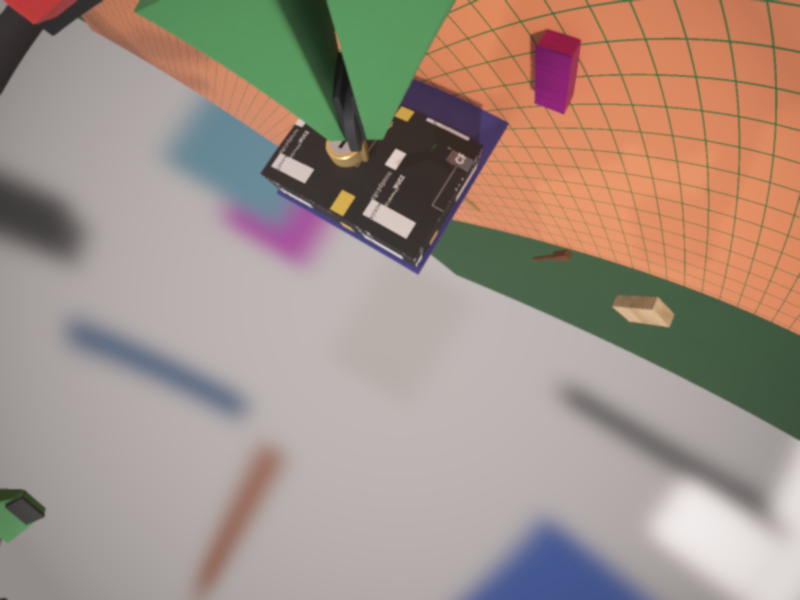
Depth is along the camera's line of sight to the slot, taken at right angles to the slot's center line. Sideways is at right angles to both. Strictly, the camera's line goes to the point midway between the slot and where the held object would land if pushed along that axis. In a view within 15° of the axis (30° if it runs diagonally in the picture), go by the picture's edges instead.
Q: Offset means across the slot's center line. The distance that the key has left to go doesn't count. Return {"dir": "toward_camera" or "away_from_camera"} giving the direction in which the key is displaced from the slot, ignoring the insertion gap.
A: {"dir": "toward_camera"}
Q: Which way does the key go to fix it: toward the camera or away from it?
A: Away from the camera, 16.7 mm.
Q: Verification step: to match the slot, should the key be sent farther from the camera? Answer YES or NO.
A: YES
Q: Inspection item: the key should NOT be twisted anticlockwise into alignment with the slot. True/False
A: True
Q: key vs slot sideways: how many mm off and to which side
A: 6.1 mm, right
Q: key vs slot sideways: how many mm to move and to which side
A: 6.1 mm, left
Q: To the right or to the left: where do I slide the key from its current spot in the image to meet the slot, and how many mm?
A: To the left, 6.1 mm
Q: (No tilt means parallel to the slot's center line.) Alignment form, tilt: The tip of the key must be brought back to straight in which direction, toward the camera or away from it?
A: The tip must be brought back 4° toward the camera.
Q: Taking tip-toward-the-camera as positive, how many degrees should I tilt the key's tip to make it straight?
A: 4 degrees
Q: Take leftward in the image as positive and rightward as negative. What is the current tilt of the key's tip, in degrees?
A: 3°
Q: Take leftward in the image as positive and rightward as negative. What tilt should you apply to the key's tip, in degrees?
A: -3°
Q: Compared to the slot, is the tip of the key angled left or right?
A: Left.
